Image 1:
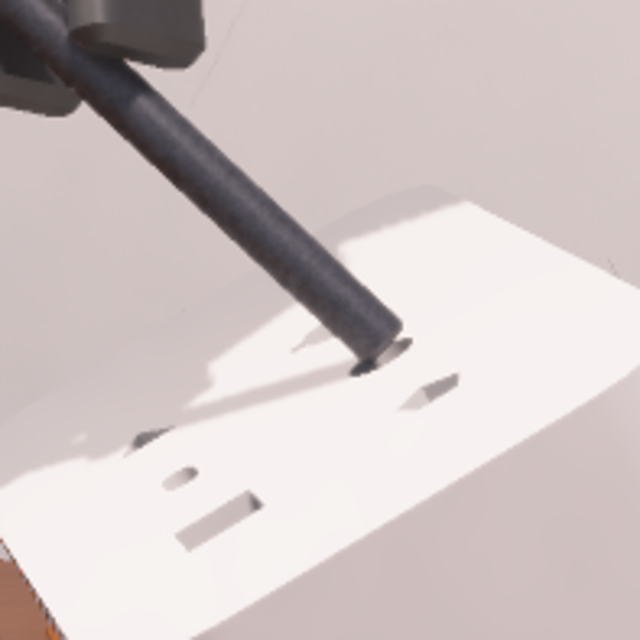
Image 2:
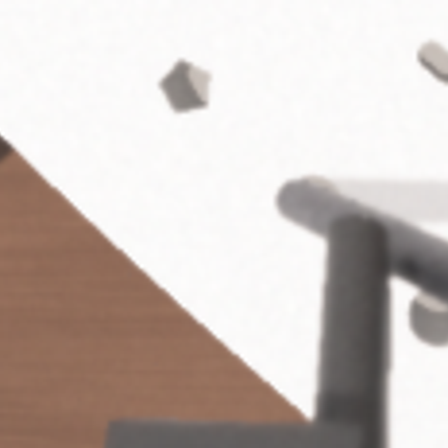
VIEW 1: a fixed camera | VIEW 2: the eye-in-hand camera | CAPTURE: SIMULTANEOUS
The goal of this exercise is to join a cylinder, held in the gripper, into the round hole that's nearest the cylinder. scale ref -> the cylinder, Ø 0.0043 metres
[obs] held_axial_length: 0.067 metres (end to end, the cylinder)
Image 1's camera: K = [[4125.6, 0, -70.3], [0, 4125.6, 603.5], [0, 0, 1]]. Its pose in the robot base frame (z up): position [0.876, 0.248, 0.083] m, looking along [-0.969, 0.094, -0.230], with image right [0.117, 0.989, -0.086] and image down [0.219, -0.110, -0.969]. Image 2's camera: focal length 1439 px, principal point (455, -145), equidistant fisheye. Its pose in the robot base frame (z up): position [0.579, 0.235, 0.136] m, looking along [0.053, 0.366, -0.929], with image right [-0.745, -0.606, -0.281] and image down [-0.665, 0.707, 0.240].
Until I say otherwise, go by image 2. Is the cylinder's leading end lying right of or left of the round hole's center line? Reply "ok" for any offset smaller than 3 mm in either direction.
ok
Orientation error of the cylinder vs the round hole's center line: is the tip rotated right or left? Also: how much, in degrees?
left, 23.5°
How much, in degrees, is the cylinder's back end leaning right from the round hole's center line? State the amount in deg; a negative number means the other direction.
23.5
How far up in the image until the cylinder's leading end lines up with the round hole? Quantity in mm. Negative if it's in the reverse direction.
-0.5
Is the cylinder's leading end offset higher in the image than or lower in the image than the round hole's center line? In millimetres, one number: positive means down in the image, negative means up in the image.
-0.5
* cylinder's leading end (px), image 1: (387, 346)
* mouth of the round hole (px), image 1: (380, 357)
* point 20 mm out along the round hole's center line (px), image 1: (252, 130)
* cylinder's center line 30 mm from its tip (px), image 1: (97, 74)
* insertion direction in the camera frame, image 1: [0.50, 0.83, 0.25]
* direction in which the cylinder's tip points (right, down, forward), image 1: [0.72, 0.69, -0.07]
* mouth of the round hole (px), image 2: (312, 203)
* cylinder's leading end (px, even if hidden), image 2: (295, 199)
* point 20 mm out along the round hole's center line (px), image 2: (289, 241)
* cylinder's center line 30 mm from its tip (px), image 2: (419, 258)
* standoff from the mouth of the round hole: 0.8 mm
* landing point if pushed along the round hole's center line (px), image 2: (296, 198)
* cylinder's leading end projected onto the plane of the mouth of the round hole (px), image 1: (392, 355)
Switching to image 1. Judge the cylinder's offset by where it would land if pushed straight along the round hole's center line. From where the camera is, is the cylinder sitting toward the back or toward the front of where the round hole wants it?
front
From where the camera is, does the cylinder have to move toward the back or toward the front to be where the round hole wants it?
back
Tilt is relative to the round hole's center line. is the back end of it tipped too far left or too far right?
left
